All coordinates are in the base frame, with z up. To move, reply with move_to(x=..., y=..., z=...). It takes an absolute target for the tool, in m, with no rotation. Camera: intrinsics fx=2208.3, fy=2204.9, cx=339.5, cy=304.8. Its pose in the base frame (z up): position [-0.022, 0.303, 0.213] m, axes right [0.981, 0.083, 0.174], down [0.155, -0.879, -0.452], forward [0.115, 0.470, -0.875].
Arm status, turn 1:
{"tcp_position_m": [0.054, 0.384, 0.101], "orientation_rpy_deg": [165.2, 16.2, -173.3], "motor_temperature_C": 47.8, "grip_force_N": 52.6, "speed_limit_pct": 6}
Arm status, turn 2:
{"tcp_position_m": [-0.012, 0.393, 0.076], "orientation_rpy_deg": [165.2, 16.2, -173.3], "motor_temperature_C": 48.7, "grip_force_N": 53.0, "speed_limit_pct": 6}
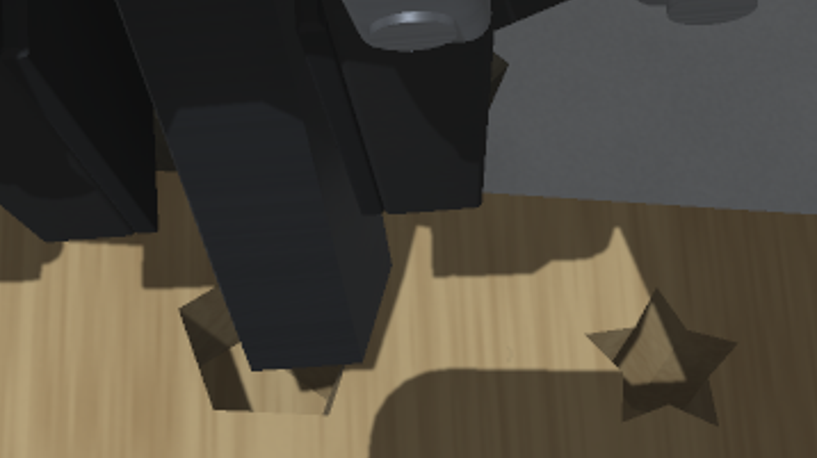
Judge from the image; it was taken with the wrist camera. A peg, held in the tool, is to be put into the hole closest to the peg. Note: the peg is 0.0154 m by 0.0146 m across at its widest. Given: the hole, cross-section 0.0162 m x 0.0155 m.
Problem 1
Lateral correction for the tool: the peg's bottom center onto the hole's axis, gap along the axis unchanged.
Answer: move_to(x=-0.014, y=0.391, z=0.076)
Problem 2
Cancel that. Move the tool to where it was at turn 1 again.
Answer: move_to(x=0.054, y=0.384, z=0.101)
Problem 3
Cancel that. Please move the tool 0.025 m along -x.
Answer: move_to(x=-0.037, y=0.393, z=0.076)
